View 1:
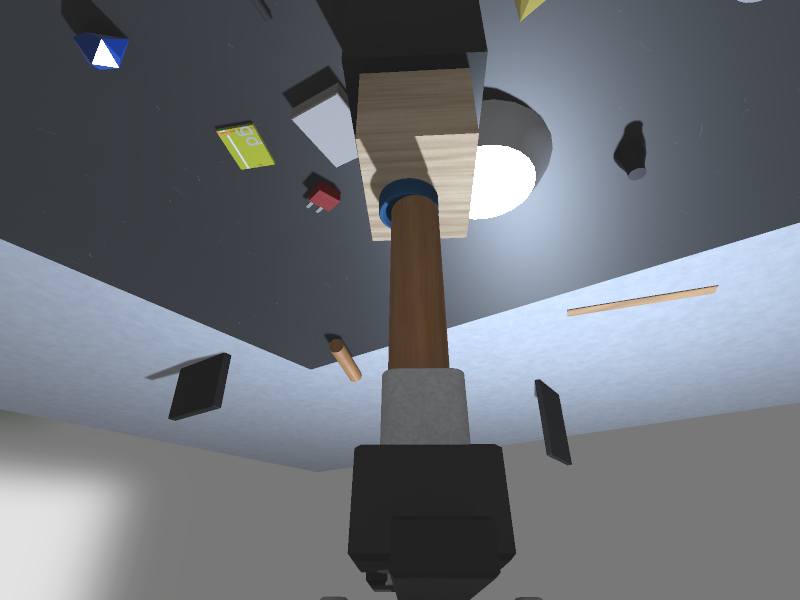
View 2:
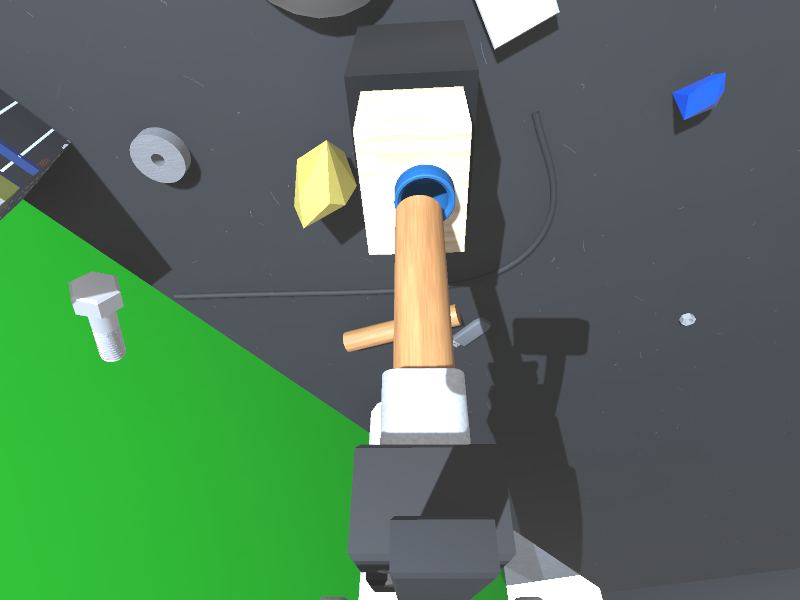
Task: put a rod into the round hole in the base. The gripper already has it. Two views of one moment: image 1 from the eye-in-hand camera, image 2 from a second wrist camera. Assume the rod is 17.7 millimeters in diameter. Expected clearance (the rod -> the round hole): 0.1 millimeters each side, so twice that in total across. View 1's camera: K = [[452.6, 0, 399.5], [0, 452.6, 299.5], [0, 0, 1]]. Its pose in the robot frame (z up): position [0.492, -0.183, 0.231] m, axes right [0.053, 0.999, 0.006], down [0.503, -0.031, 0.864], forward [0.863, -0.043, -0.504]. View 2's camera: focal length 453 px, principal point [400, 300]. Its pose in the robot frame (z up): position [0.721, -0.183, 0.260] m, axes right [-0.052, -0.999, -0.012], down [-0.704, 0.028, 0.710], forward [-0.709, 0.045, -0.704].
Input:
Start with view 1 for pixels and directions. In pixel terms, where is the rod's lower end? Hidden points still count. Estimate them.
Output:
[414, 213]
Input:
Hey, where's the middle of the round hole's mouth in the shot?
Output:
[408, 214]
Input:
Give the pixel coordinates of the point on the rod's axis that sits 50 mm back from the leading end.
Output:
[417, 323]
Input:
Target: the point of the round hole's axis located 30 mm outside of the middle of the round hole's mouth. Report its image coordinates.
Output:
[410, 280]
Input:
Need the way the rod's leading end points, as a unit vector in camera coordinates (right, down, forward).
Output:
[0.00, -0.79, 0.61]
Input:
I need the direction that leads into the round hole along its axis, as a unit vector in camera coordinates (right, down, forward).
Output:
[-0.01, -0.86, 0.50]
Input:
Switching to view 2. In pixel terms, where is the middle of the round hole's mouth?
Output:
[424, 202]
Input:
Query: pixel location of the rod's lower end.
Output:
[418, 213]
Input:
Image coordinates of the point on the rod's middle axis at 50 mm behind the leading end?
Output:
[422, 323]
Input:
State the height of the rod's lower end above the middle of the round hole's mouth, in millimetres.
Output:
2 mm
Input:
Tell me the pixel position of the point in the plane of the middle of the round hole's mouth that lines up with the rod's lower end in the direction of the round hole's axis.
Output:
[418, 209]
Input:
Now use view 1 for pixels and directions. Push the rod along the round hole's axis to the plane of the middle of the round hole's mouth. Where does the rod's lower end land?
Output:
[414, 208]
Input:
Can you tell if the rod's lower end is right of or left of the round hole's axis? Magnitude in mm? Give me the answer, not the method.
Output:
right, 2 mm
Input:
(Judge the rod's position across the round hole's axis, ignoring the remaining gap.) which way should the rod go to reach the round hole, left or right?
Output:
left
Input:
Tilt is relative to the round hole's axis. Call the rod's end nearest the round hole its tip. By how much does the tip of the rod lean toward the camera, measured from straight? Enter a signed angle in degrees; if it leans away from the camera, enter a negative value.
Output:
-7.3°
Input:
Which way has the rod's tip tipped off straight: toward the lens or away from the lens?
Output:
Away from the lens, by 7.3°.
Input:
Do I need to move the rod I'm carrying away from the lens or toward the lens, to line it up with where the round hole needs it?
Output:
I need to move it away from the lens.
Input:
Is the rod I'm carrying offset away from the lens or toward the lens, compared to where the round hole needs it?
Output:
It's offset toward the lens.
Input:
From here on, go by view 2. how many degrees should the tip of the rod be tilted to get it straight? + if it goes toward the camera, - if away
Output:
-7.3°
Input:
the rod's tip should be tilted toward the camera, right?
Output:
no
